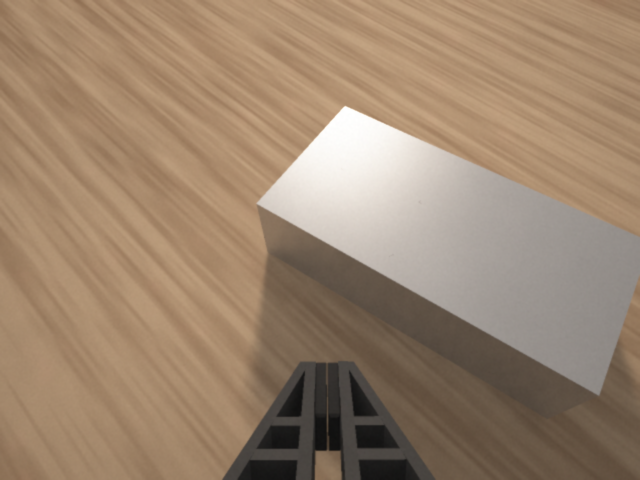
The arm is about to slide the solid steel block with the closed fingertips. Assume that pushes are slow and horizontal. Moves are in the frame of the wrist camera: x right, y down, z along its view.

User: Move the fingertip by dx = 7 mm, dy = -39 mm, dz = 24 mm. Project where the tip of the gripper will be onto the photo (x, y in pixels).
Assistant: (348, 217)

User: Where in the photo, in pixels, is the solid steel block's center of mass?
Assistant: (436, 247)

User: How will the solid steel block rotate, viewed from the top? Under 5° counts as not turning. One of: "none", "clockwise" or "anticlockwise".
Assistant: clockwise
